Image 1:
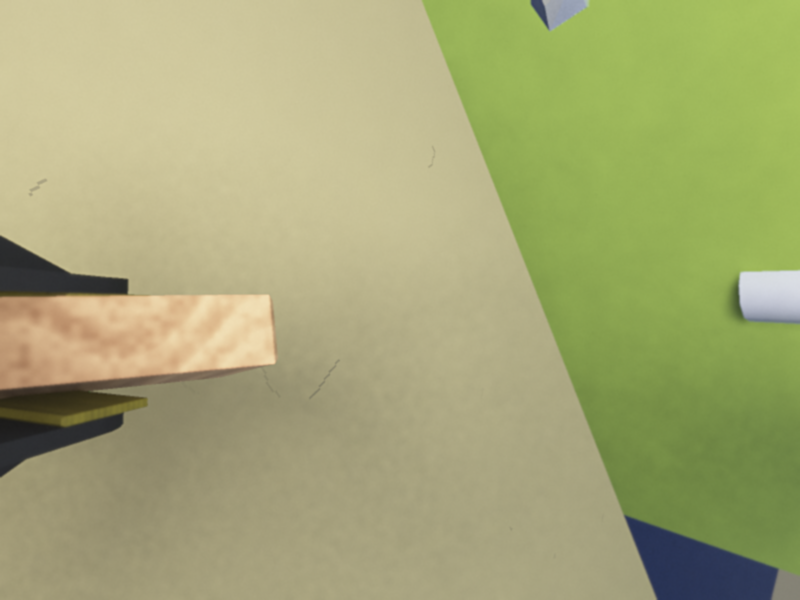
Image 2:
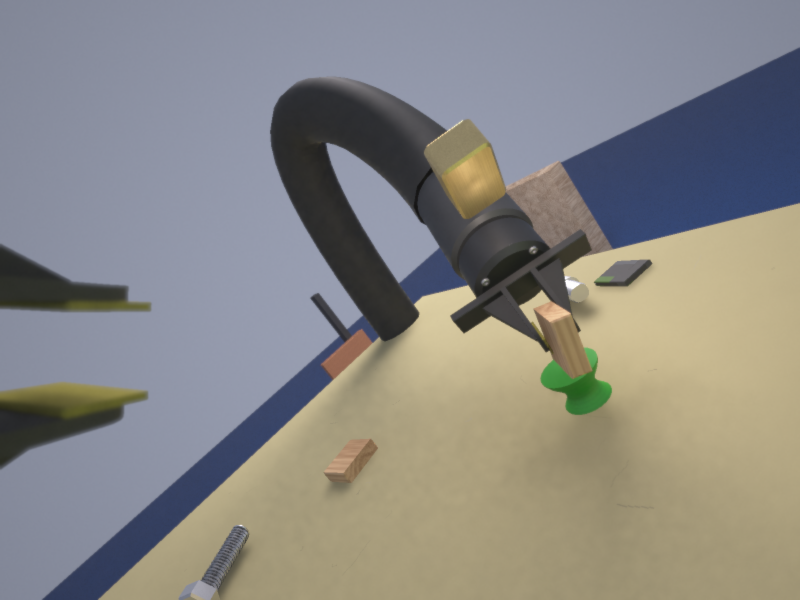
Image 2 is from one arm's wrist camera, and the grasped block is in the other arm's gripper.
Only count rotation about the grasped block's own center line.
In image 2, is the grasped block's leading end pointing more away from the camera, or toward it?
toward
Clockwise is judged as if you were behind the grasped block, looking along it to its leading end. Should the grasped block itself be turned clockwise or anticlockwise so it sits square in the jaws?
clockwise
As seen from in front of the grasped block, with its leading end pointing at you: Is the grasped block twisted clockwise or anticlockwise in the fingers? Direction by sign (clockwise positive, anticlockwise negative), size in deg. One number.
12
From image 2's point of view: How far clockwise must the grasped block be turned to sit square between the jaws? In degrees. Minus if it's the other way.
-12
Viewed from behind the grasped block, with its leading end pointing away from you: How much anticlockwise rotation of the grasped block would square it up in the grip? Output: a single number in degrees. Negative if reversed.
-12
